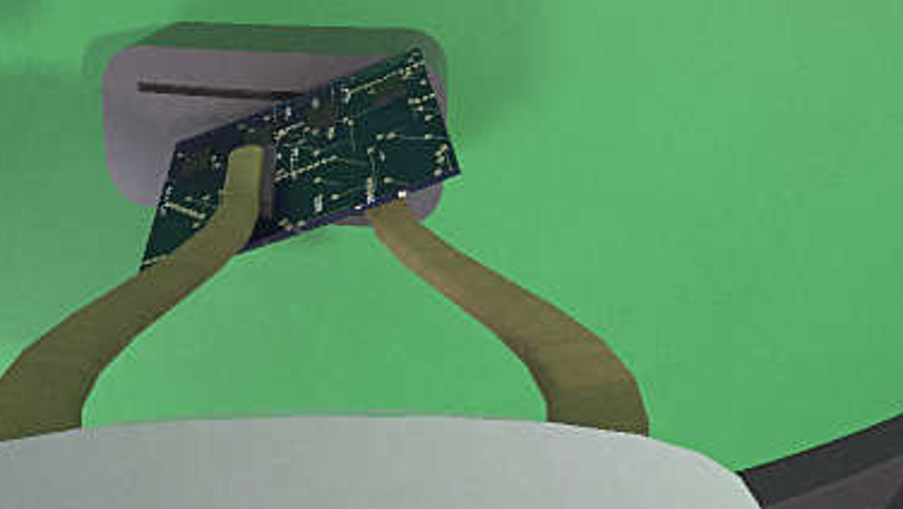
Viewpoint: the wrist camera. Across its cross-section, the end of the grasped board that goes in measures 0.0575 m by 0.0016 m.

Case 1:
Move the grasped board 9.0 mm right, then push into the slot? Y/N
No. That move goes the wrong way. Tilt the grasped board's rear end 11° left and 11° up in the image, pivoting on its leading end. Twist it 23° clockwise, as seen from its rear end. Move the grasped board 9.0 mm left. Then guide it straight in.
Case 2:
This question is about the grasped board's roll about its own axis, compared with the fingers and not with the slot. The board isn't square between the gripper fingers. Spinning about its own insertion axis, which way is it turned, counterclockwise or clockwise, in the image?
counterclockwise
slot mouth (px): [259, 95]
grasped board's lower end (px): [295, 100]
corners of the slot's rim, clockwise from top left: [138, 81], [389, 95], [389, 105], [138, 91]
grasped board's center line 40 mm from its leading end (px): [293, 207]
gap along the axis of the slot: 3.7 mm
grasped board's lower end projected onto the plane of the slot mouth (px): [298, 96]
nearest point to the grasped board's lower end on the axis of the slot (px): [255, 99]
